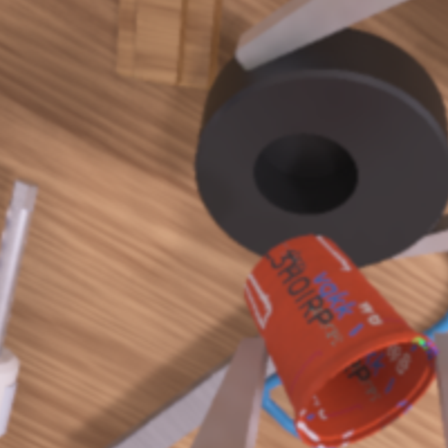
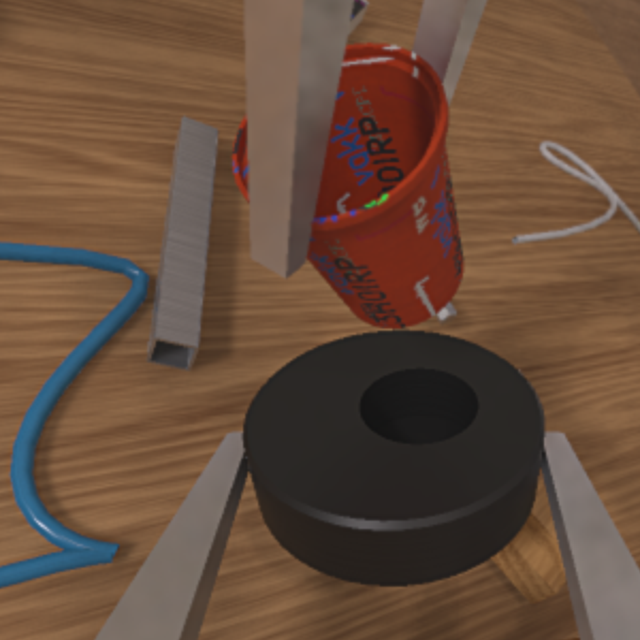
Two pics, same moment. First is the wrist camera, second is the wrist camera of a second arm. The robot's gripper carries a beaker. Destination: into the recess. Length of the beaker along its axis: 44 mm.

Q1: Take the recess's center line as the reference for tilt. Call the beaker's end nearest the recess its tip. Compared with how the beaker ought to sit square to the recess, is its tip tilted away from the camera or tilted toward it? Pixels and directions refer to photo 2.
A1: Away from the camera

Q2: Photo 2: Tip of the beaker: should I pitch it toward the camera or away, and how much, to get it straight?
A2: Toward, 25°
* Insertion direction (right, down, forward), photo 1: [-0.01, -0.81, 0.59]
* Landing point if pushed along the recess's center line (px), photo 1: (298, 189)
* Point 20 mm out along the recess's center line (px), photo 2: (417, 340)
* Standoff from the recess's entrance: 35.5 mm
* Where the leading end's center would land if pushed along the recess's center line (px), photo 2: (406, 393)
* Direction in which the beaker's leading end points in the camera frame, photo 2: [0.25, 0.35, 0.90]
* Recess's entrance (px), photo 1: (306, 176)
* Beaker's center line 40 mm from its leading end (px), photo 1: (363, 385)
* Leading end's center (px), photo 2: (402, 273)
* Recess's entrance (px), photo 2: (418, 404)
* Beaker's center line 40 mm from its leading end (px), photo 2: (342, 144)
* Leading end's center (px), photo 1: (293, 277)
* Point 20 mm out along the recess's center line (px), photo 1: (303, 224)

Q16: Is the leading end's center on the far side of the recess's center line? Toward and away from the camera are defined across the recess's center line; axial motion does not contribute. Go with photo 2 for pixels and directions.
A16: Yes

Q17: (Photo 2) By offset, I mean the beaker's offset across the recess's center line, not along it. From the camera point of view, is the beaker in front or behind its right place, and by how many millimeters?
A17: Behind, 4.8 mm
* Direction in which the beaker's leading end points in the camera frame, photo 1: [-0.48, -0.71, 0.51]

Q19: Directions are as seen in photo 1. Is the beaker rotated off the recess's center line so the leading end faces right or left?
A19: Left

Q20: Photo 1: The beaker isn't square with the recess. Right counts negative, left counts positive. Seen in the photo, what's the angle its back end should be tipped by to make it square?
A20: 28°
